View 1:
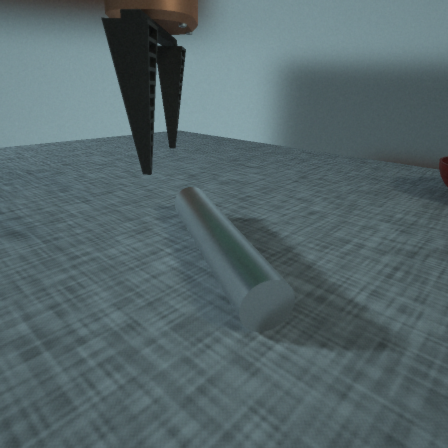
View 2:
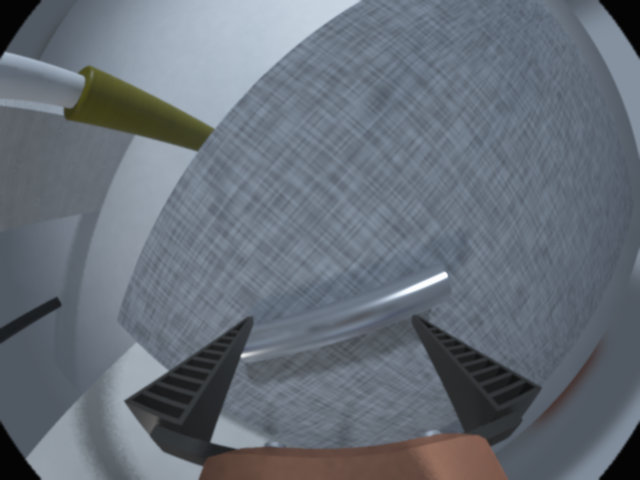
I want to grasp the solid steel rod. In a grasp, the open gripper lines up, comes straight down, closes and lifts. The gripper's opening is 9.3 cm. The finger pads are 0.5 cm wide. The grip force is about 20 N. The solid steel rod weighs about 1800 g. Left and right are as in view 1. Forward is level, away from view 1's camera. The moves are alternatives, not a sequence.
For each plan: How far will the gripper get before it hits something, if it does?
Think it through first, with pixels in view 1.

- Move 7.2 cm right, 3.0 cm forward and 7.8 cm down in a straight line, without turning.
Path of the gripper's tip: (162, 158) to (248, 236)
Height above the table: 9.1 cm to 1.3 cm
After 7.6 cm, a finger hits the solid steel rod at (227, 237).
Answer: About 7.6 cm

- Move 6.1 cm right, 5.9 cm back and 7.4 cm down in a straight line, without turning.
Path of the gripper's tip: (162, 158) to (241, 284)
Height above the table: 9.1 cm to 1.7 cm
After 8.2 cm, a finger hits the solid steel rod at (220, 222).
Answer: About 8.2 cm
